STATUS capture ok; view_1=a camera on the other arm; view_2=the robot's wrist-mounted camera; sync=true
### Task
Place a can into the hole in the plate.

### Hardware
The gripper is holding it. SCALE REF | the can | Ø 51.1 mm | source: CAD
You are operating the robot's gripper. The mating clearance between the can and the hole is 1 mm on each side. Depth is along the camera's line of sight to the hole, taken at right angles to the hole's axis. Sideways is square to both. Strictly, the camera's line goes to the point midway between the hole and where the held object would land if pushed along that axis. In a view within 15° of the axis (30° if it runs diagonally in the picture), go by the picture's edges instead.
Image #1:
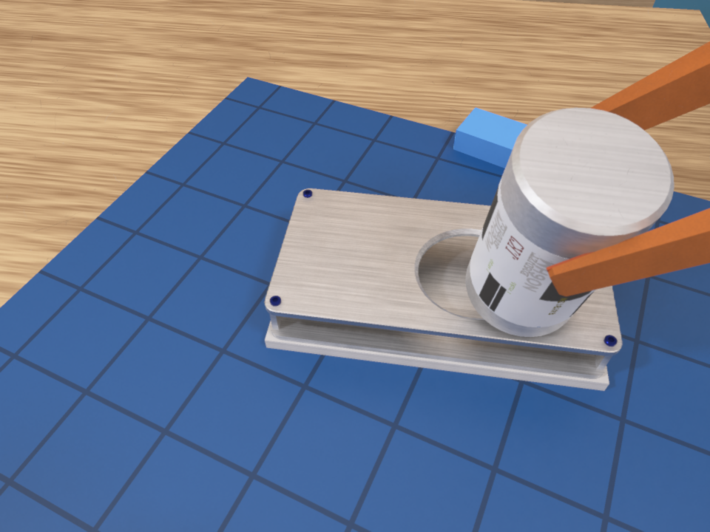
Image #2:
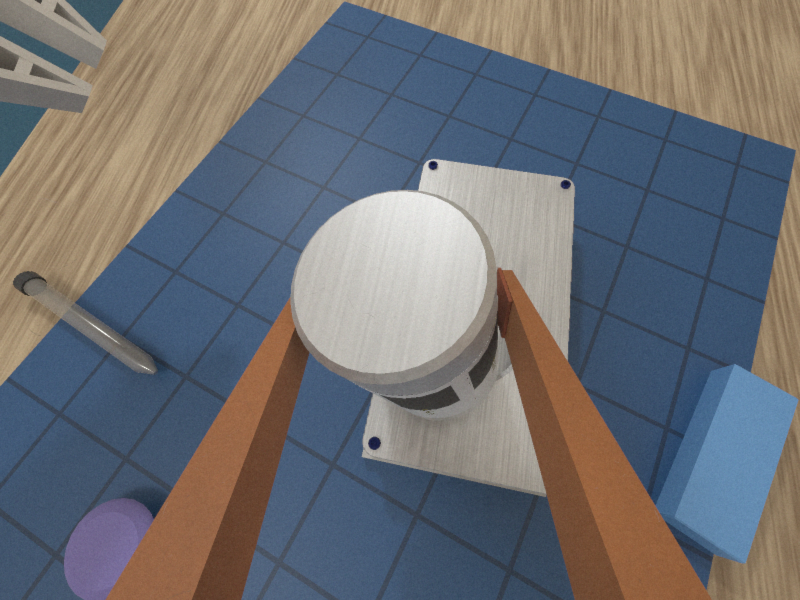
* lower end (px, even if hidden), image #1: (520, 286)
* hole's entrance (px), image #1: (473, 271)
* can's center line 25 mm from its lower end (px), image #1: (535, 261)
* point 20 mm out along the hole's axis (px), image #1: (480, 243)
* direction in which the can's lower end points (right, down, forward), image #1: [0.00, 0.46, 0.89]
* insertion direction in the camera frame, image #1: [0.01, 0.64, 0.77]
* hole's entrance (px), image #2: (467, 325)
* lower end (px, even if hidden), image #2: (439, 361)
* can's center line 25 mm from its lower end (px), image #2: (430, 346)
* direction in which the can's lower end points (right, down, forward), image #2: [0.23, 0.37, 0.90]
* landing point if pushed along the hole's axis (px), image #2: (438, 364)
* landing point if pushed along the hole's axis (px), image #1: (517, 293)
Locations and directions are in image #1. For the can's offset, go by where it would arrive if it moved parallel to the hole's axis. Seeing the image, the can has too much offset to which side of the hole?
The right
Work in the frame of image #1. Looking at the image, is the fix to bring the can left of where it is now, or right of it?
The fix is to bring it left.
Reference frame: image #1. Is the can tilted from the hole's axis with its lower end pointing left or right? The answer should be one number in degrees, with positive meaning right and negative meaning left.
-5
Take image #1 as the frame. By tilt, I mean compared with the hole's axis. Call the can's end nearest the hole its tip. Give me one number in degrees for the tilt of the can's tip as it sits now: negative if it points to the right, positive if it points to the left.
+5°
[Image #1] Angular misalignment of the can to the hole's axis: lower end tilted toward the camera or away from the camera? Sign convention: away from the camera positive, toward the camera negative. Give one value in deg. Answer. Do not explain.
11
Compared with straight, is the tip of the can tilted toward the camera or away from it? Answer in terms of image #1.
The tip is tilted 11° away from the camera.
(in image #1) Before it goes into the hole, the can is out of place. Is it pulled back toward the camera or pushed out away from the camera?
Pulled back
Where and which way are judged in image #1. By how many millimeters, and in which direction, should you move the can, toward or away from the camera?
5.5 mm away from the camera
